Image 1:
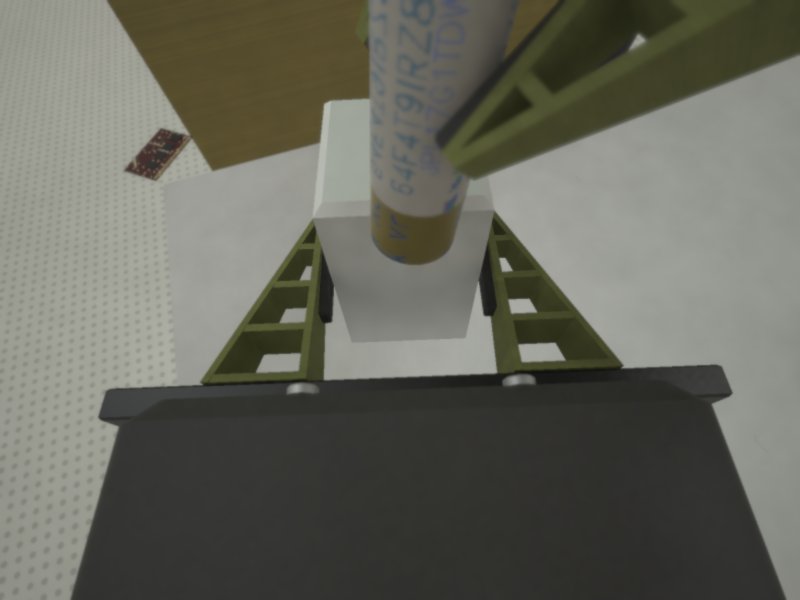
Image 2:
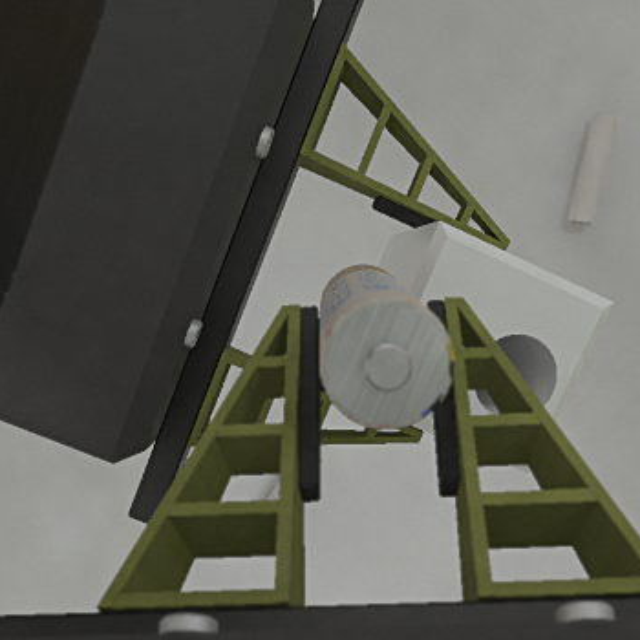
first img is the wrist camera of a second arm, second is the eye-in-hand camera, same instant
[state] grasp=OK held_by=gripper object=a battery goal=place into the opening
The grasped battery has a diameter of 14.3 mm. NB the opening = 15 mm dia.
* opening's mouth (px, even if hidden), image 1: (408, 123)
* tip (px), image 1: (412, 231)
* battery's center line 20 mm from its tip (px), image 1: (425, 134)
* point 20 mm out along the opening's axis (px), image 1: (405, 20)
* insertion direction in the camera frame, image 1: [0.04, 0.51, 0.86]
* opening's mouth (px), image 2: (515, 377)
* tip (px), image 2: (362, 308)
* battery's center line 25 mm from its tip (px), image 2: (372, 330)
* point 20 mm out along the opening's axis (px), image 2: (556, 395)
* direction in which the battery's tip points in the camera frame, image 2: [-0.03, -0.33, 0.94]
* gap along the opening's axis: 0.8 mm
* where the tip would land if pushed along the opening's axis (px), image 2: (361, 308)
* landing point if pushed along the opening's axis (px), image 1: (412, 234)

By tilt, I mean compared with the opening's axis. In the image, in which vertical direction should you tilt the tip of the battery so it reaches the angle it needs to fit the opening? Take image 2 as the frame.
Down

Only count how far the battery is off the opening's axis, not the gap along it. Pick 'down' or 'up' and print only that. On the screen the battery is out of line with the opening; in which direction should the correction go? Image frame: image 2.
down

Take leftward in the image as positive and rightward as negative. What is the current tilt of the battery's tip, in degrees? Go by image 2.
-4°

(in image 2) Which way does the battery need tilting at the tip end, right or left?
Left

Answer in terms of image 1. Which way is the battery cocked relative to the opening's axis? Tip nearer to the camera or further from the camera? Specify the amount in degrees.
further, 1 degree

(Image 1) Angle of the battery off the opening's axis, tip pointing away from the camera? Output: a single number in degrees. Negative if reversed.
1
